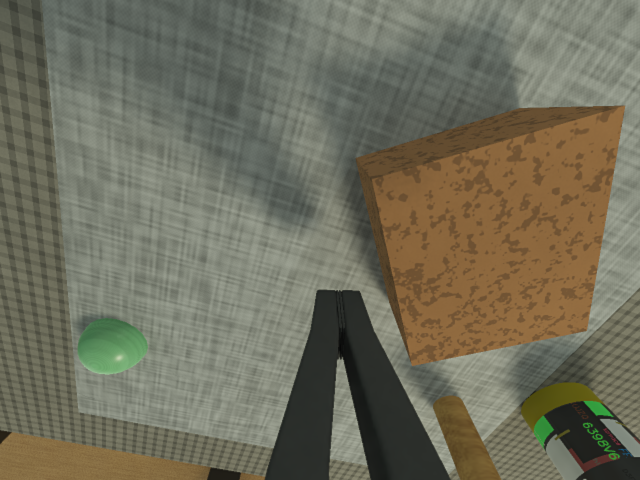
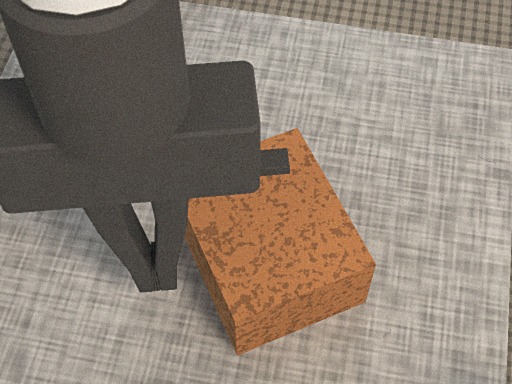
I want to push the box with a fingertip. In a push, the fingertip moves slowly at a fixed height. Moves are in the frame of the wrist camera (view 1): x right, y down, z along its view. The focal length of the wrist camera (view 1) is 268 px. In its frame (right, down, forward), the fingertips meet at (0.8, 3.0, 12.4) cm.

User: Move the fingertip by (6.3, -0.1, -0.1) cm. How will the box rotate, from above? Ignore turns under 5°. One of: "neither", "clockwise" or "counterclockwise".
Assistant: counterclockwise

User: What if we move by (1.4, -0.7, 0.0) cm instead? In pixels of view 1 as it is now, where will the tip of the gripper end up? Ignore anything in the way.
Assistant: (368, 290)

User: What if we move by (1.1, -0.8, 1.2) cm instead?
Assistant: (358, 284)
